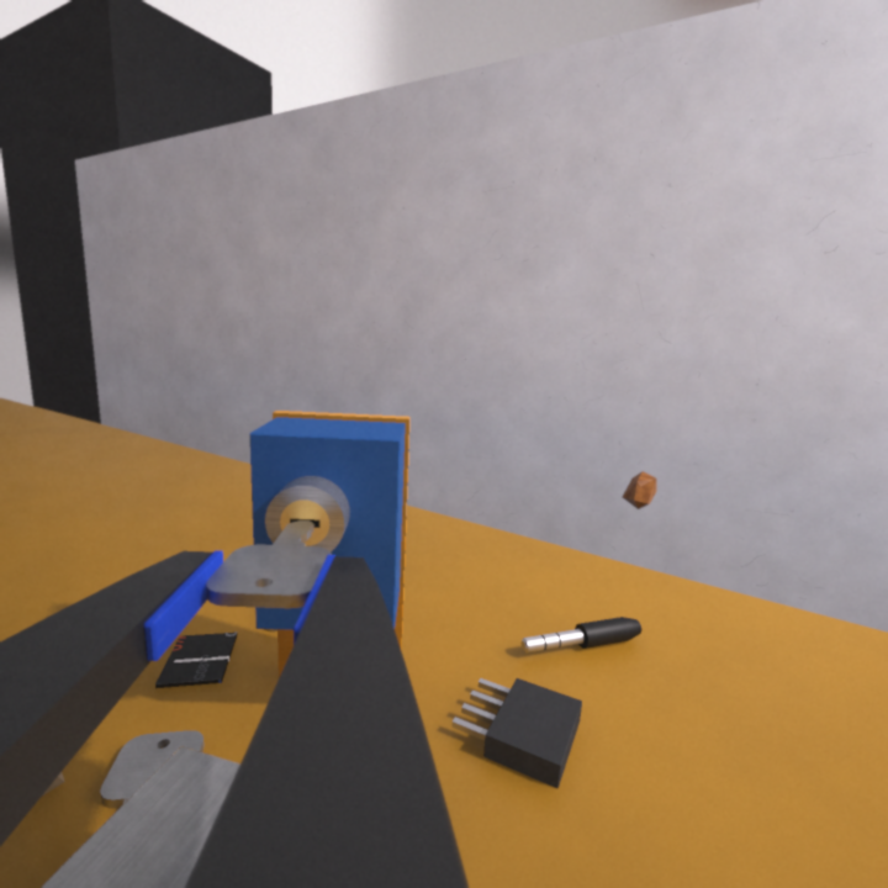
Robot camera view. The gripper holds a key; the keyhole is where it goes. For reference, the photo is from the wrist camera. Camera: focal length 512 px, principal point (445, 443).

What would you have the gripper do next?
It's lined up and straight, so slide it straight in.
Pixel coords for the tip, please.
(305, 523)
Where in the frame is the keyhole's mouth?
(304, 523)
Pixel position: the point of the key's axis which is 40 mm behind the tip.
(261, 592)
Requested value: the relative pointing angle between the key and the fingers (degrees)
0 deg
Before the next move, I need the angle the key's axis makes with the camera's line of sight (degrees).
26 deg
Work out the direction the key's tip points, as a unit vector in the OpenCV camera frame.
[-0.02, -0.22, 0.97]
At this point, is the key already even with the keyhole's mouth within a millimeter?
Yes
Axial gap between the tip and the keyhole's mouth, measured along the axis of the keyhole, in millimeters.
0.2 mm
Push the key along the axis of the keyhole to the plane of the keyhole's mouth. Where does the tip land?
(305, 523)
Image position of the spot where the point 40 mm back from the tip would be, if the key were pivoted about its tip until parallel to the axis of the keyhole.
(261, 592)
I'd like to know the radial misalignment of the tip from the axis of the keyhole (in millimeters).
0.2 mm
